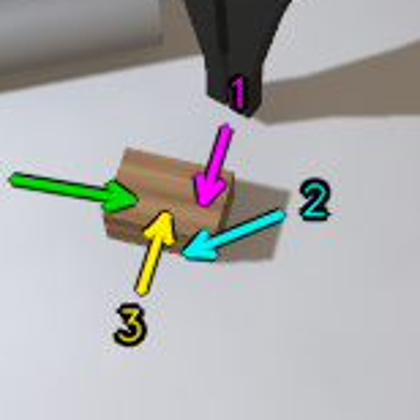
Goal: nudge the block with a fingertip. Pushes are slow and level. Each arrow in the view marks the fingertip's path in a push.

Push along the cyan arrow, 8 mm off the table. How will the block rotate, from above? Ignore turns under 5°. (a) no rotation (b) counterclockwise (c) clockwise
c

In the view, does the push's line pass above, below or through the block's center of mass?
Below it

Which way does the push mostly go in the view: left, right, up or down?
left

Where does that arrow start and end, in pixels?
From (279, 214) to (188, 252)
